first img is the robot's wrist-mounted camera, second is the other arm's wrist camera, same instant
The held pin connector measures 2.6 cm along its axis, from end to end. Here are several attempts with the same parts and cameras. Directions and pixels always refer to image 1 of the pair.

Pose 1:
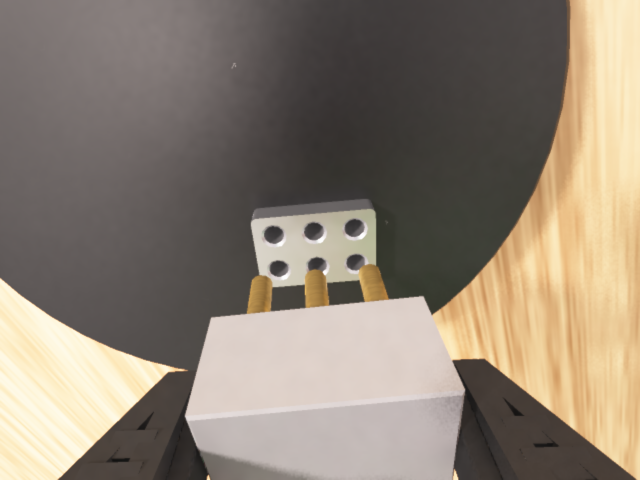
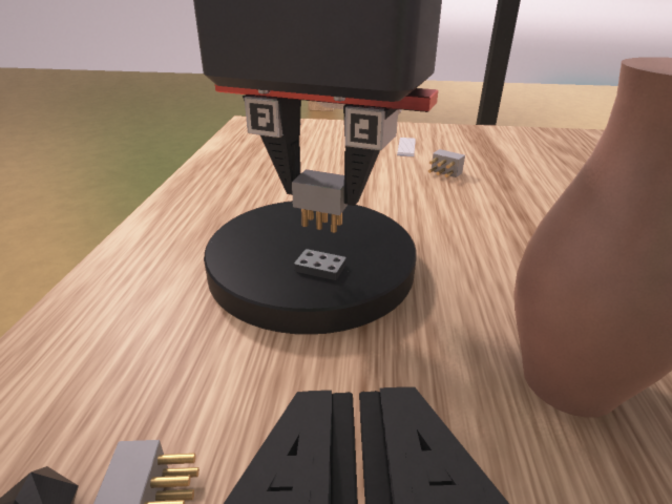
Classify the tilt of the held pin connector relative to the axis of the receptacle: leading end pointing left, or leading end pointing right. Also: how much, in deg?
1° left
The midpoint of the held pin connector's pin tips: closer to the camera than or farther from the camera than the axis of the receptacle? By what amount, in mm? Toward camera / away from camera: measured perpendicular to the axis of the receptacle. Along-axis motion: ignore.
3.1 mm closer
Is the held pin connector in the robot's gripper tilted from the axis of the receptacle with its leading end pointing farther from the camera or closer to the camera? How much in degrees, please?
1° closer

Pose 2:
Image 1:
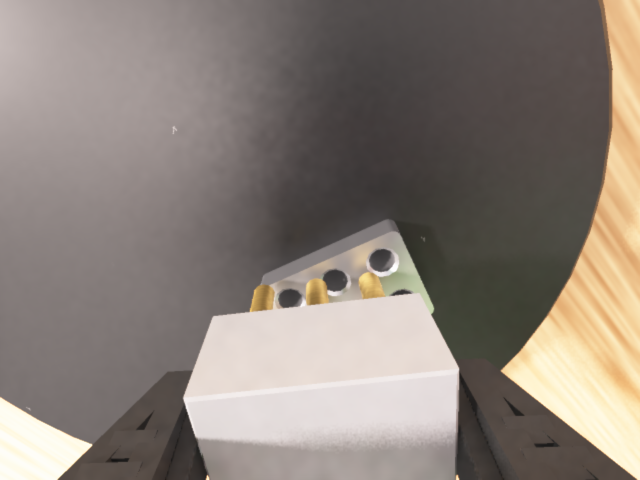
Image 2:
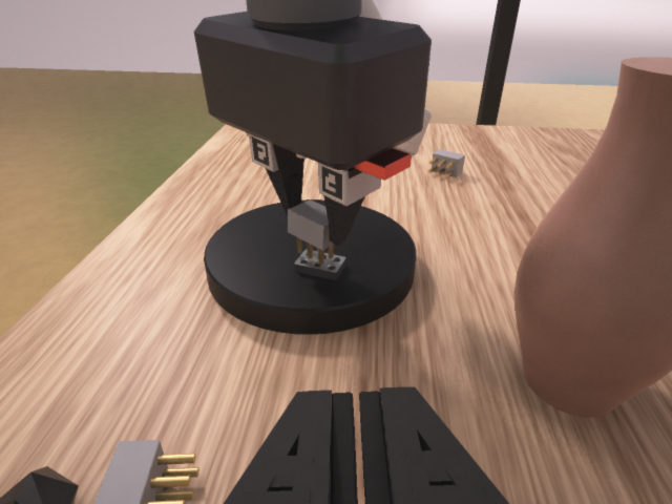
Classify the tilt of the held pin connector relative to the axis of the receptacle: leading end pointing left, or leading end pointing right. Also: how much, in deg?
3° left
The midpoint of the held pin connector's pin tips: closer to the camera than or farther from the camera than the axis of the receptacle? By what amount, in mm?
0.0 mm
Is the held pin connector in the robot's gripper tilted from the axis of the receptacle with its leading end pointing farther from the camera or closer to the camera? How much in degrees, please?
1° farther

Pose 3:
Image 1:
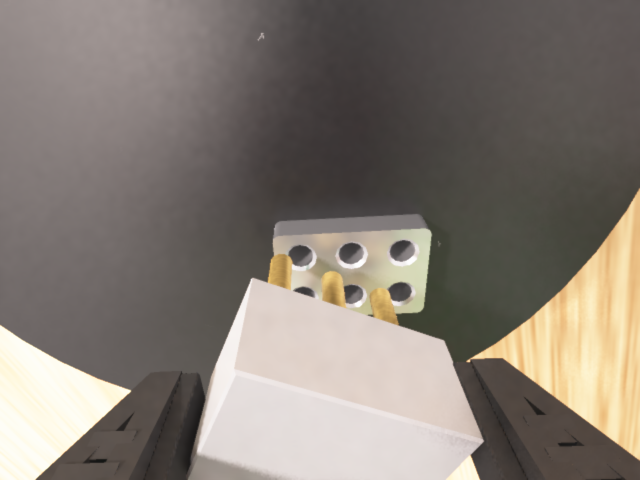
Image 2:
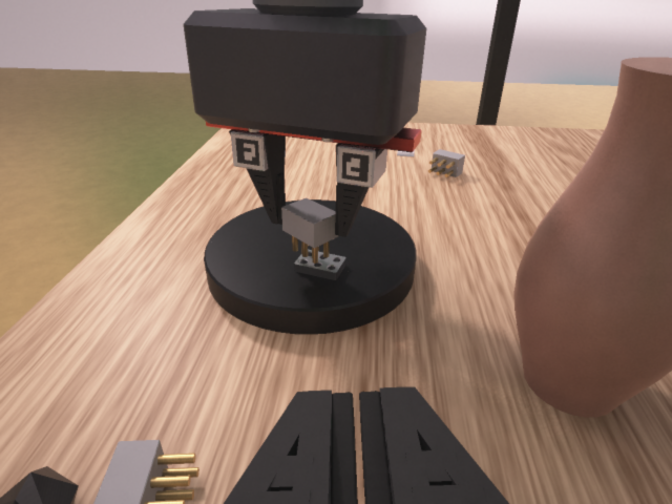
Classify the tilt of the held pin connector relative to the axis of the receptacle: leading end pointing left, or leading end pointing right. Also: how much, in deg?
0°
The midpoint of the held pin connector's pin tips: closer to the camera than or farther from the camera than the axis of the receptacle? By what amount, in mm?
0.8 mm farther
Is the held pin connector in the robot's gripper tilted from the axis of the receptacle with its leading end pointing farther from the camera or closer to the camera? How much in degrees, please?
0°
